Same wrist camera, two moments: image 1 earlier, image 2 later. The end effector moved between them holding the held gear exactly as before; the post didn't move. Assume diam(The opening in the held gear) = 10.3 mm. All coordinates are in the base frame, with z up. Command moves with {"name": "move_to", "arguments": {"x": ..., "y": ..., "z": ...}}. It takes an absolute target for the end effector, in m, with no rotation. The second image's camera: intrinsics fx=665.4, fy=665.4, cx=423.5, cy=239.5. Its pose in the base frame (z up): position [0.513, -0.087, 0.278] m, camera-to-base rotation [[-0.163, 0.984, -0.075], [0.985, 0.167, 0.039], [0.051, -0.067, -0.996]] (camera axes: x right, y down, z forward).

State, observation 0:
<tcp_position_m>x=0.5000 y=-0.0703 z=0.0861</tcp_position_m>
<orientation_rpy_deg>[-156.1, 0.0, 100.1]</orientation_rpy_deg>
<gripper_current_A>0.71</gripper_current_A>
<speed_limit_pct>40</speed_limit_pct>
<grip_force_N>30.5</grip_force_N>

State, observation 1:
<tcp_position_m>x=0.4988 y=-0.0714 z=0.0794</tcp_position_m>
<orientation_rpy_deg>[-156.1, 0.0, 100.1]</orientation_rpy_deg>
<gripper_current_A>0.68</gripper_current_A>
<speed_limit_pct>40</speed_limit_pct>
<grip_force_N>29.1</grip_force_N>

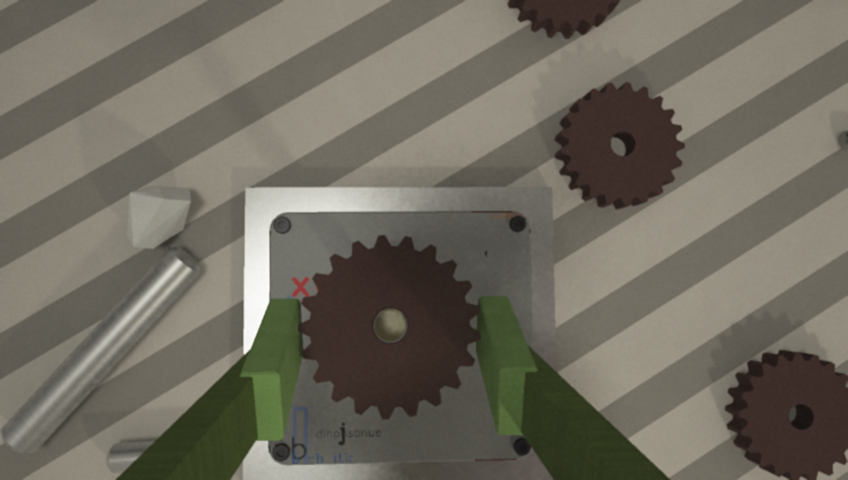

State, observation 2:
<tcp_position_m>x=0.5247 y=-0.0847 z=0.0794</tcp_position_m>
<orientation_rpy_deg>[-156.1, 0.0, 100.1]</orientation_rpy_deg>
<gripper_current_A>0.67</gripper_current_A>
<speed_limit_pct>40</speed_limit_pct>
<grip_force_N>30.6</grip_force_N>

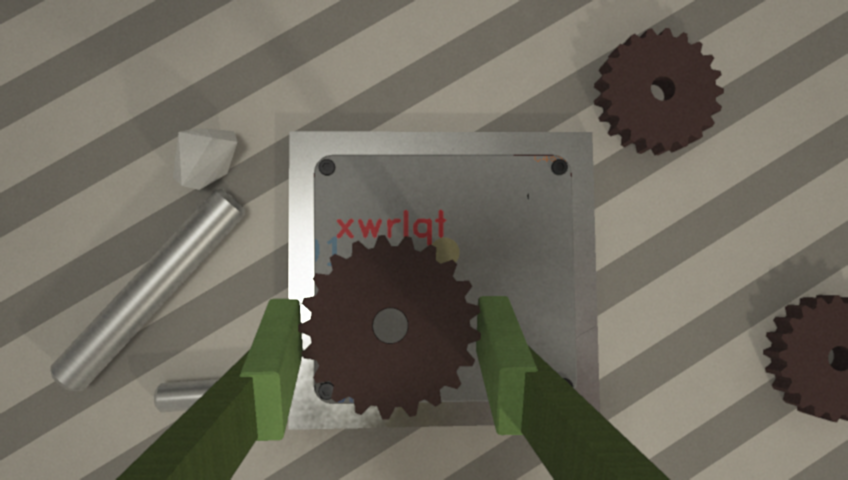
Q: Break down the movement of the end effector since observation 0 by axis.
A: x=0.0247 y=-0.0144 z=-0.0067
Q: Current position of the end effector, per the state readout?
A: x=0.5247 y=-0.0847 z=0.0794
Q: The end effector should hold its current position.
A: {"name": "move_to", "arguments": {"x": 0.5247, "y": -0.0847, "z": 0.0794}}
